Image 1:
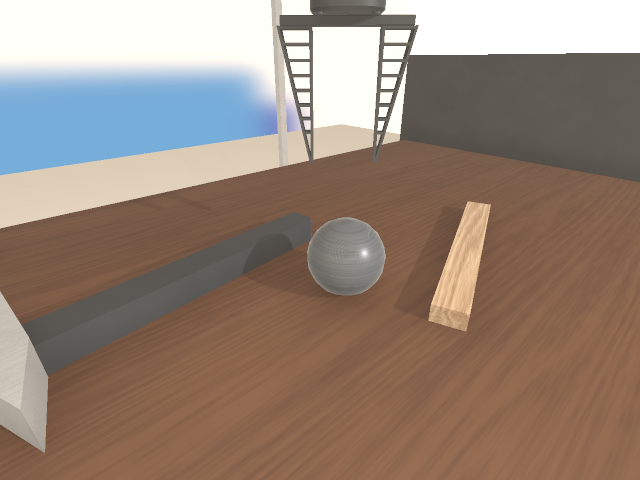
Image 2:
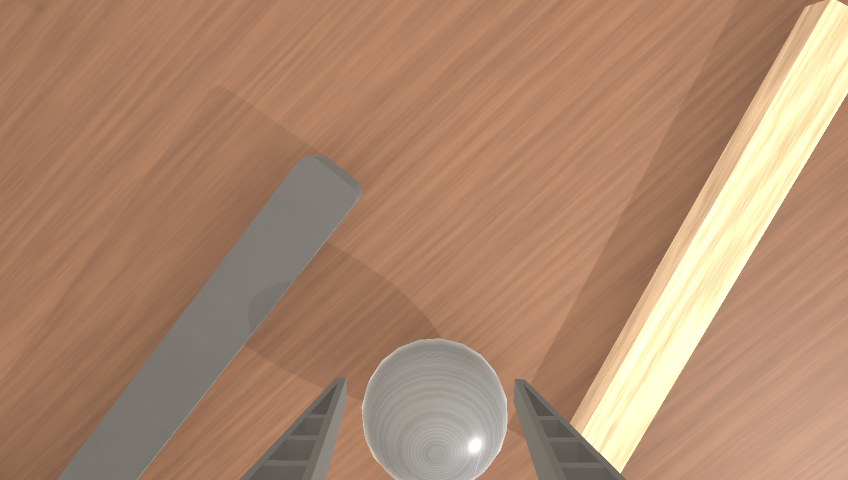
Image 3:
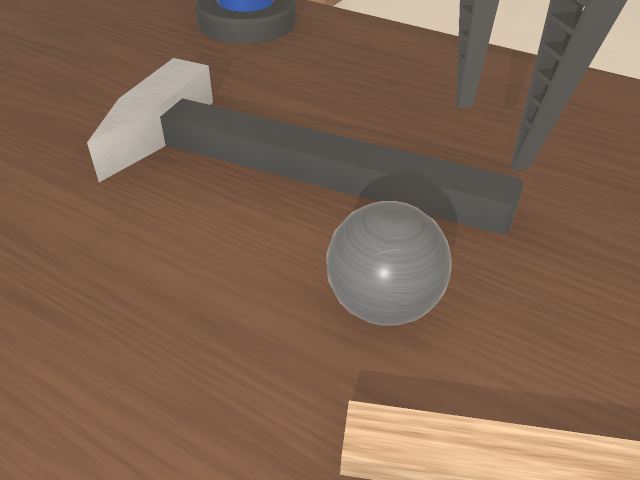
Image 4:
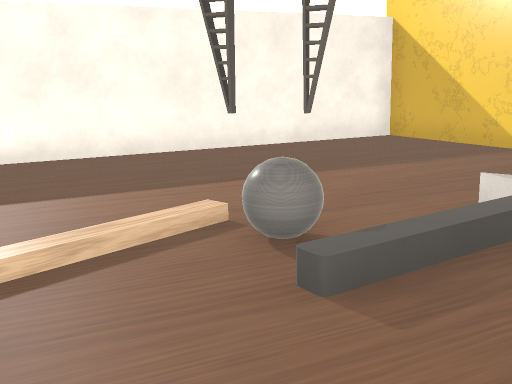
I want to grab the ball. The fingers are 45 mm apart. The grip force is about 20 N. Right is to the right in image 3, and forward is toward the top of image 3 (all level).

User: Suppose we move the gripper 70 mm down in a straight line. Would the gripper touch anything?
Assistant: No.
